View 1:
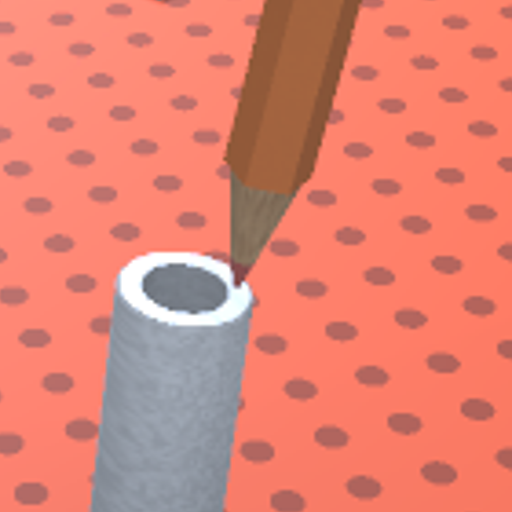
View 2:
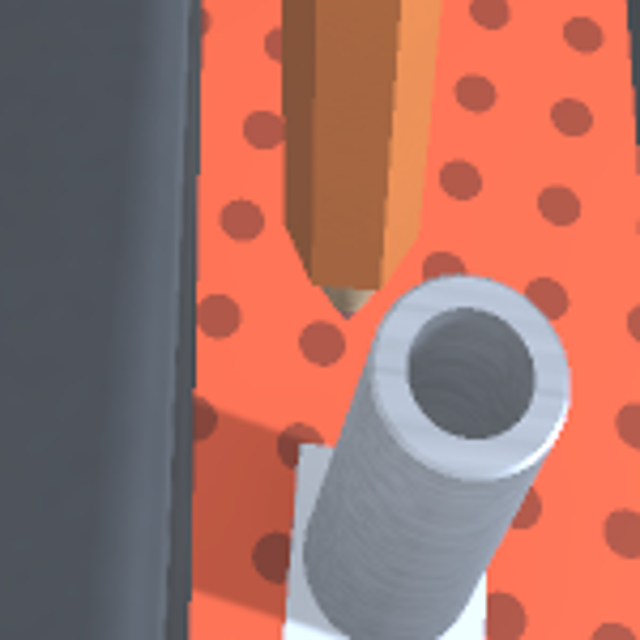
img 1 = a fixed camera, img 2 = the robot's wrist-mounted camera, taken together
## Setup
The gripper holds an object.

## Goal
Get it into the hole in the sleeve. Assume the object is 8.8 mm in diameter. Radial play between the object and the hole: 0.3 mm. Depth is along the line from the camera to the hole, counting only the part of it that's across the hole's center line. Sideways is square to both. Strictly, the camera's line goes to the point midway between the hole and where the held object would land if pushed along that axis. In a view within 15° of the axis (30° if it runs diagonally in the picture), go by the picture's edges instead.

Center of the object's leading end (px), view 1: (235, 285)
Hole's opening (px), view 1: (184, 288)
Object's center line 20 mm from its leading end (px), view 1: (278, 128)
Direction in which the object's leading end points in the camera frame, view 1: [-0.10, 0.84, 0.54]
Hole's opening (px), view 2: (470, 372)
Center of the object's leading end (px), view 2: (347, 313)
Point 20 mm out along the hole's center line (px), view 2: (521, 258)
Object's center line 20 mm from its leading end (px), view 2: (352, 199)
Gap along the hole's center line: 7.0 mm
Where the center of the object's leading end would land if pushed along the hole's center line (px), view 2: (334, 351)
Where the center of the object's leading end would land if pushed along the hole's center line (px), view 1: (228, 341)

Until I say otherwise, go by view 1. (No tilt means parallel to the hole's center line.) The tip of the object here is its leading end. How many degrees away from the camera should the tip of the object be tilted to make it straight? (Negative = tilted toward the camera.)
-4°

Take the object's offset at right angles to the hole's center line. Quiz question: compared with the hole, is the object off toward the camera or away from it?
Toward it

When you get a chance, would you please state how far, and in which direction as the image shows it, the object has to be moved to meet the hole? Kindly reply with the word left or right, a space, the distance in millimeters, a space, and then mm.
left 5.1 mm

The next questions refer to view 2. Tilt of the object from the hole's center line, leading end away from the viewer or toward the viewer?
Away

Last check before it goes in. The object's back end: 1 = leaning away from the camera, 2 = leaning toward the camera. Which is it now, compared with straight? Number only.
2

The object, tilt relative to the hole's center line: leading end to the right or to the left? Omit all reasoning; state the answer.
Right

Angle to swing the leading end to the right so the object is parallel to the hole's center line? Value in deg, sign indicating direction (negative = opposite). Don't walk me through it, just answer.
-5
